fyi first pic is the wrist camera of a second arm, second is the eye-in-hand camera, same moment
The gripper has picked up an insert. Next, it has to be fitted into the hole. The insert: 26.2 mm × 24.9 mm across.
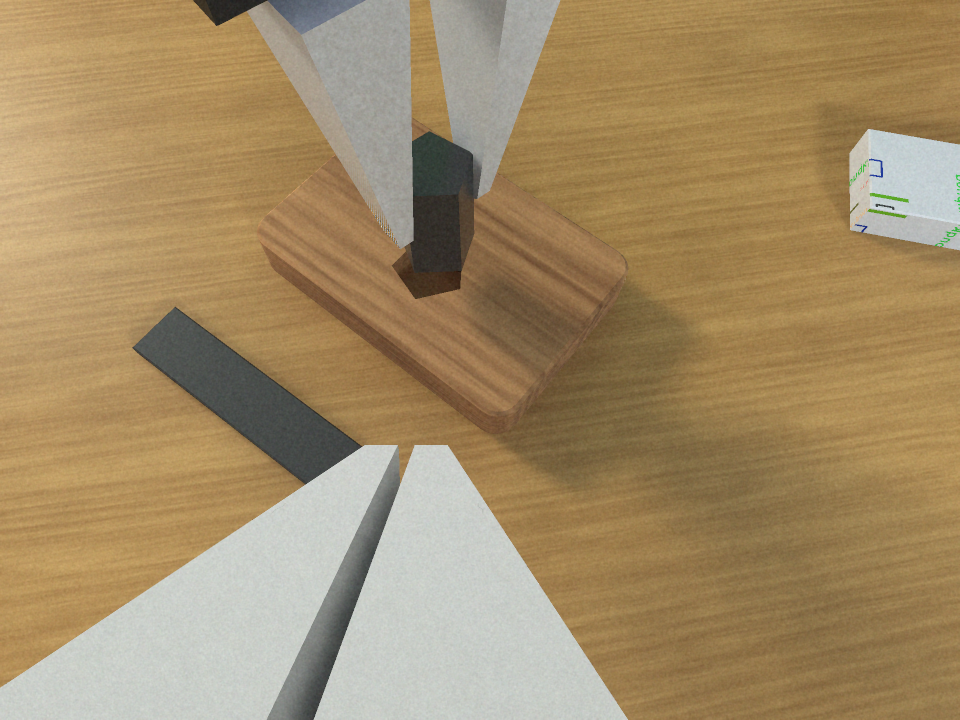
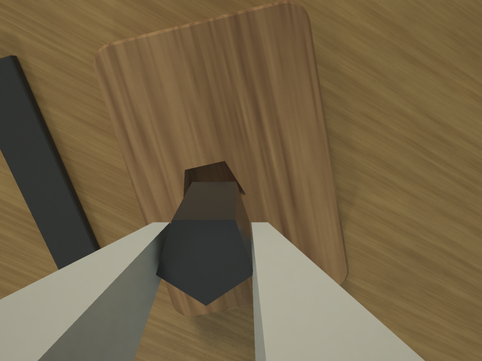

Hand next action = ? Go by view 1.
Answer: Swing the insert's tail end 2° towards the camera, pivoting on its tip. Roll it 13° counterclockwise, as seen from its tail end. Move the insert 3 mm left and 1 mm away from the camera. Then slide it straight in.
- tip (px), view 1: (437, 245)
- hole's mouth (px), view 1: (430, 267)
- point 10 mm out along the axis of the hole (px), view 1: (429, 252)
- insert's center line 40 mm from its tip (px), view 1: (430, 166)
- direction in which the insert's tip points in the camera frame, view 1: [0.01, 0.43, 0.90]
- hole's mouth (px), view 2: (211, 191)
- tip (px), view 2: (214, 210)
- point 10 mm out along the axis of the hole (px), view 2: (209, 199)
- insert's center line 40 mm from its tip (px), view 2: (204, 259)
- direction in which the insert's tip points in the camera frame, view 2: [-0.02, -0.24, 0.97]
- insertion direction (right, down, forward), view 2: [-0.02, -0.28, 0.96]
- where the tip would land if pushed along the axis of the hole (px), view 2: (217, 196)
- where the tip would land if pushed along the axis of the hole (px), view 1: (438, 268)
